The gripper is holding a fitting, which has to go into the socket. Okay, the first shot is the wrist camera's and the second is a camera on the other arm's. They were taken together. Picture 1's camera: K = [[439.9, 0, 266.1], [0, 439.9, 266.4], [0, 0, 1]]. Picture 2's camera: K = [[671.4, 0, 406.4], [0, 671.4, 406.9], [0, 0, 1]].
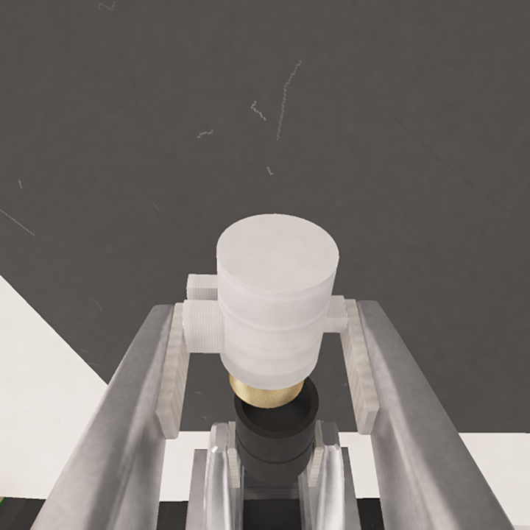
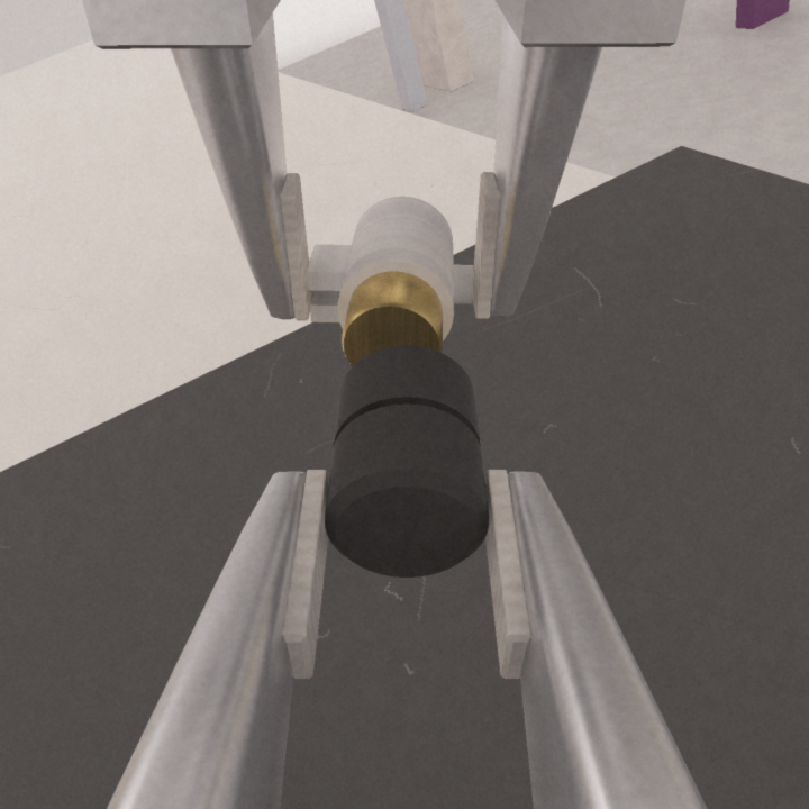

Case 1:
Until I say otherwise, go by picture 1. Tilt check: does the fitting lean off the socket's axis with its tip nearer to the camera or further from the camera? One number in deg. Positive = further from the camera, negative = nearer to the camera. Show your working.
If it were straight, the fitting would be seen about 34° from end-on
It's seen about 35° from end-on
Its rear end leans 35 - 34 = 1° further from the camera, so its tip points nearer to the camera
Answer: -1
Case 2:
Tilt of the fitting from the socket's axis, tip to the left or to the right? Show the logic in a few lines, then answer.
Tip at x=266, y=376
30 mm back along its center line: x=276, y=267
If it were straight, that would be at x=267, y=268
The difference has a component of 8.9 px to the right
At about 6.17 px/mm, that's 8.9 / 6.17 = 1.4 mm
Its rear end leans asin(1.4 / 30) = 3° that way, so its tip points to the left
Answer: Left
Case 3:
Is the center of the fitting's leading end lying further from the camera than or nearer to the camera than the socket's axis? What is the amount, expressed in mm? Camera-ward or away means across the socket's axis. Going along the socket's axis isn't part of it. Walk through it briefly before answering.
Picture 1: tip at x=266, y=376, socket at x=276, y=398
Picture 2: tip at x=391, y=347, socket at x=406, y=400
Let g be the gap along the axis, d the offset away from picture 1's camera, and s the offset to the right in picture 1
s ≈ -2.3 mm
In picture 1 it looks 4.3 mm out along the axis: 0.53 g + 0.85 d + 0.02 s = 4.3
In picture 2 it looks 8.1 mm out along the axis: 0.64 g - 0.76 d + 0.03 s = 8.1
Solving: g = 10.8 mm, d = -1.6 mm
Answer: Nearer, 1.6 mm
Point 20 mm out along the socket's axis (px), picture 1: x=278, y=342
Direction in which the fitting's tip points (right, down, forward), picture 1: [-0.05, 0.75, 0.66]
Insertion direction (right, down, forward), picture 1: [0.00, 0.75, 0.66]
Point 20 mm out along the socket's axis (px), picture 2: x=406, y=322
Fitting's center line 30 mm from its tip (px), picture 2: x=402, y=254
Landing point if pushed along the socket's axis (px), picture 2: x=390, y=392
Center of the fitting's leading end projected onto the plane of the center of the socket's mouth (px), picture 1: x=266, y=404
